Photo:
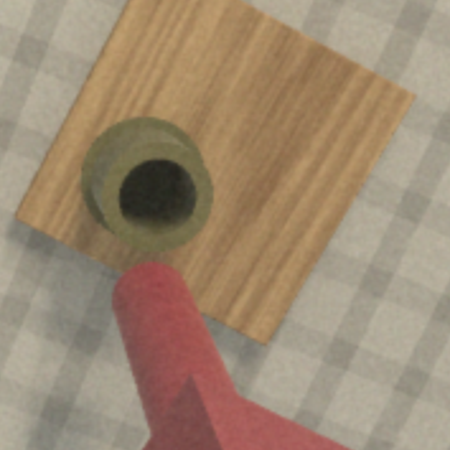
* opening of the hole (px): (157, 197)
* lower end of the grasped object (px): (150, 298)
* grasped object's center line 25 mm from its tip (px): (172, 355)
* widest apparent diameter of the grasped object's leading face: 78 px
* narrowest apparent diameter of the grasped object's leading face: 71 px

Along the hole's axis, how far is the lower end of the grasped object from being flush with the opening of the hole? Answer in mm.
Can't tell exactly from nearly end-on: probably 0 to 18 mm. A side view would help.
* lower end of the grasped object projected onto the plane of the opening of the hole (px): (144, 288)
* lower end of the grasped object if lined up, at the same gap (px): (163, 204)

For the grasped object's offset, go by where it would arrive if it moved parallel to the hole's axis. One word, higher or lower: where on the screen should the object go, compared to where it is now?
higher

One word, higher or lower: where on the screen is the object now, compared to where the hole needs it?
lower

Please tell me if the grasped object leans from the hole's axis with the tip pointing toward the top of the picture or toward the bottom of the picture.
up

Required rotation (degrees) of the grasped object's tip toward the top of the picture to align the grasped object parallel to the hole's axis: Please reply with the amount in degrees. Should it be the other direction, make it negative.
-6

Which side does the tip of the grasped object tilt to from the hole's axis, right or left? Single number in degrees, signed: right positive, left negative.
0
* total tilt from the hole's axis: 6 deg
